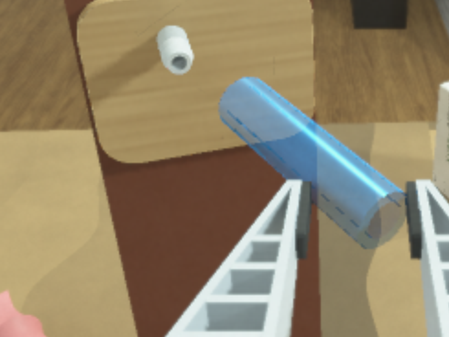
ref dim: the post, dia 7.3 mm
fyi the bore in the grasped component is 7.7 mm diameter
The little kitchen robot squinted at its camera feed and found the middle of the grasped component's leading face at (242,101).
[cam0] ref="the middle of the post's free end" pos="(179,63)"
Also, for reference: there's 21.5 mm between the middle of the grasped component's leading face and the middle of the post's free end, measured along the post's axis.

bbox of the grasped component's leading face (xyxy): [217, 76, 266, 126]
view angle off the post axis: 26°
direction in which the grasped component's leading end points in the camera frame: [-0.63, -0.48, 0.60]
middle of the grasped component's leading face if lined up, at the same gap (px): (192,107)
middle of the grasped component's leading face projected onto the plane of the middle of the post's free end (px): (224,59)
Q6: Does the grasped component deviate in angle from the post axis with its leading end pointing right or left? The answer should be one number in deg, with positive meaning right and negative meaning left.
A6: -19
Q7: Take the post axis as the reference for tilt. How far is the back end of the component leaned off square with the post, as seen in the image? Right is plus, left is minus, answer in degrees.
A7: 19°
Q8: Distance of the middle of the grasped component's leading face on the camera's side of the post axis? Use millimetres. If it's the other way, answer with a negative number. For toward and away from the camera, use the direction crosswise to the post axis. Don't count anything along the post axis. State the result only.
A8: -2.6
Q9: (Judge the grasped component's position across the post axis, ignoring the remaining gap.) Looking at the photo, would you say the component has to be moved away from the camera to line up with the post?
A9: No
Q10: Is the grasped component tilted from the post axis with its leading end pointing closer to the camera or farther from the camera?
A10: closer
